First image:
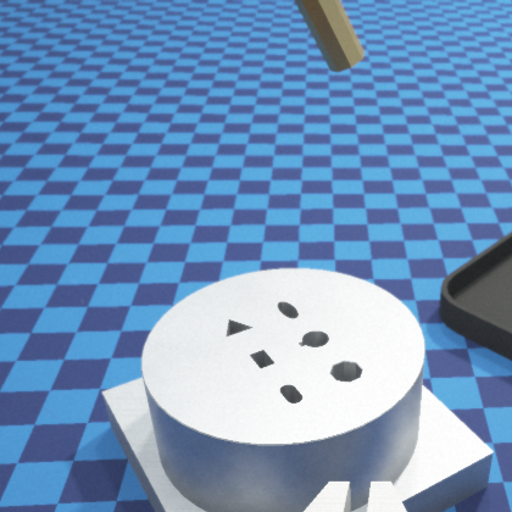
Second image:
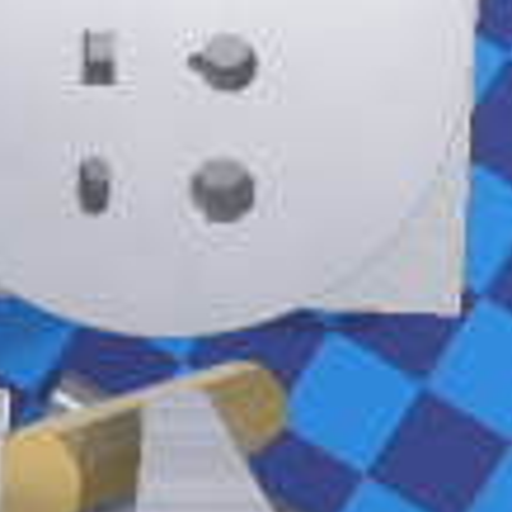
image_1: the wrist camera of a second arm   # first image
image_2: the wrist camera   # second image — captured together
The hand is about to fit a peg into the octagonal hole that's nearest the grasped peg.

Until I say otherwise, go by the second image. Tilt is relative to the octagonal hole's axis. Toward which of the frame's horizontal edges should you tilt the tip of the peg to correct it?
Toward the top edge

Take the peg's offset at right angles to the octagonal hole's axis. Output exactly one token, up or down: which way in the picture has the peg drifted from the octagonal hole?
up

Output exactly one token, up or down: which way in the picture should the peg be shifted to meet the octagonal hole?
down

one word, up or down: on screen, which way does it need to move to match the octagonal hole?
down

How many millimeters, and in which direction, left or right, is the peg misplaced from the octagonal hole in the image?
1 mm, right

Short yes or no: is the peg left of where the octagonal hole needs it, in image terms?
No

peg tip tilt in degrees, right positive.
24.2

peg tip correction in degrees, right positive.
-24.2
